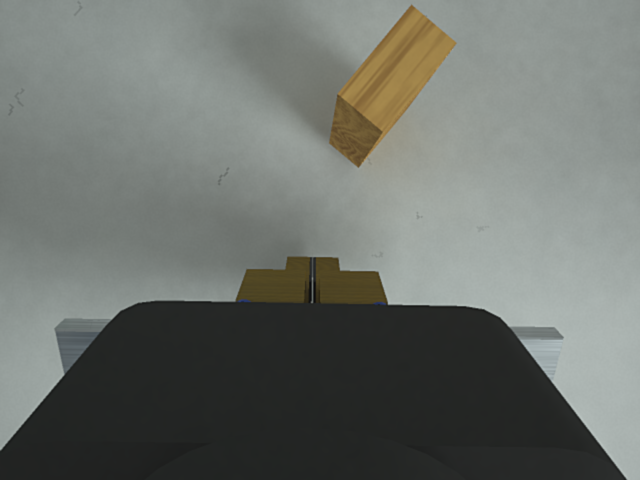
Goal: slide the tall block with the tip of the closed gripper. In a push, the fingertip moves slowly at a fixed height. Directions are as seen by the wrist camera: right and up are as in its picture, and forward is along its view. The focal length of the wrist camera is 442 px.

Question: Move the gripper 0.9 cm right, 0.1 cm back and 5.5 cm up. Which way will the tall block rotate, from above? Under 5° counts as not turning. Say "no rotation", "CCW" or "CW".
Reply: CW

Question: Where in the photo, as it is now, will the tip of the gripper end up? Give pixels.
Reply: (337, 129)

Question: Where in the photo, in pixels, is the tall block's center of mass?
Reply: (379, 103)

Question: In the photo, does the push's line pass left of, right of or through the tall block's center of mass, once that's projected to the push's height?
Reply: Left of it
